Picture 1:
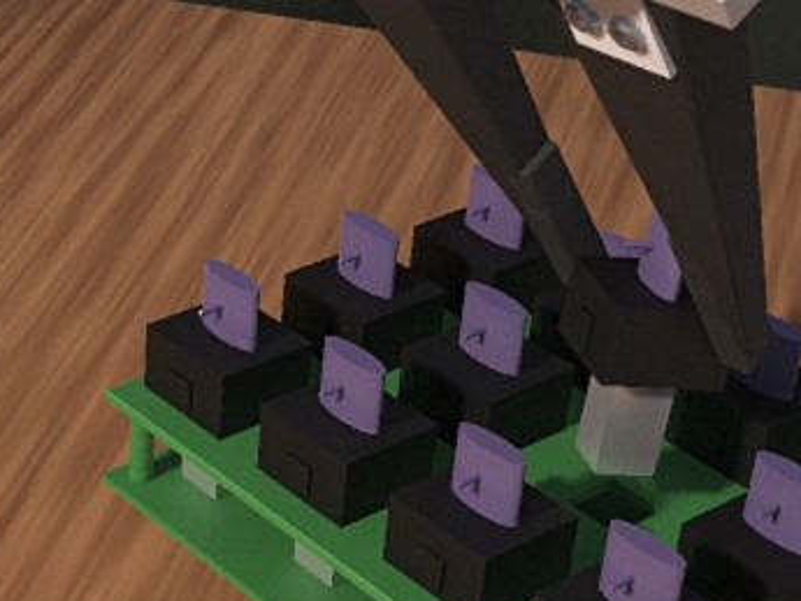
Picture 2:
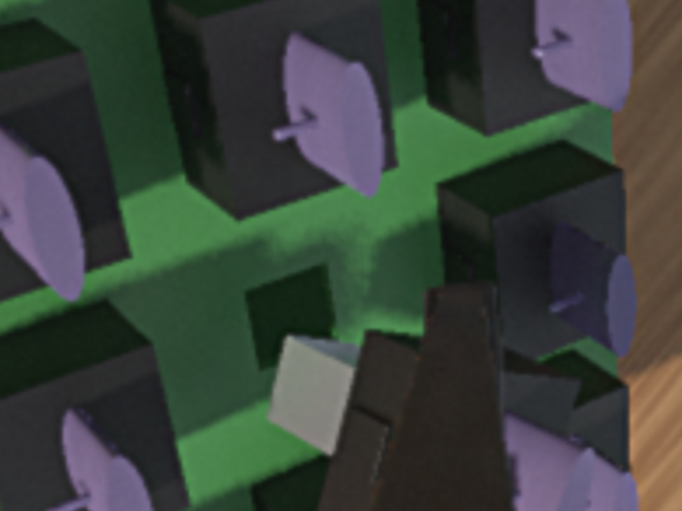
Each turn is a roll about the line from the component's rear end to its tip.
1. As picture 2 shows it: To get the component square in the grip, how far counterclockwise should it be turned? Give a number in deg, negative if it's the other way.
29
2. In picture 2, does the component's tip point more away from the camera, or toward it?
away
